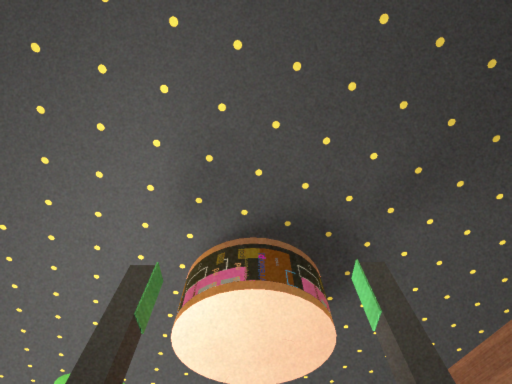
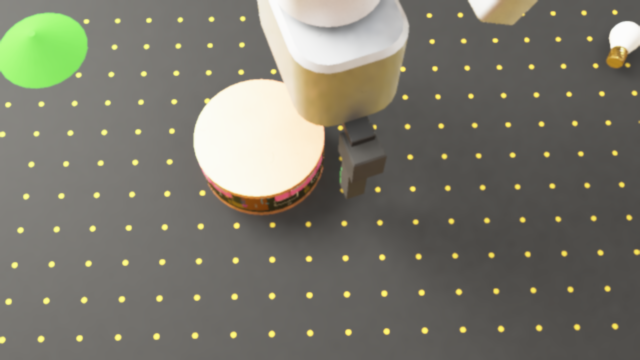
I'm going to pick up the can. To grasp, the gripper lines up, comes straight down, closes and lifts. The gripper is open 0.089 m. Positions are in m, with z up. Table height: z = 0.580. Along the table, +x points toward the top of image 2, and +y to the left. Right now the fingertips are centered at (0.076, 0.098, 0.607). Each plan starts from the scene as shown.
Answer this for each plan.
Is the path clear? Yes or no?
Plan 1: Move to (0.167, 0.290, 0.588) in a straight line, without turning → No
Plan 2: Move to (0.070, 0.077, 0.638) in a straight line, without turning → Yes
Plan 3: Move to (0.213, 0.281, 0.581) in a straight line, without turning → No
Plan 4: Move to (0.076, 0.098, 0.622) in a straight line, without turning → Yes
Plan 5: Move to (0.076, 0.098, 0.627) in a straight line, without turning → Yes
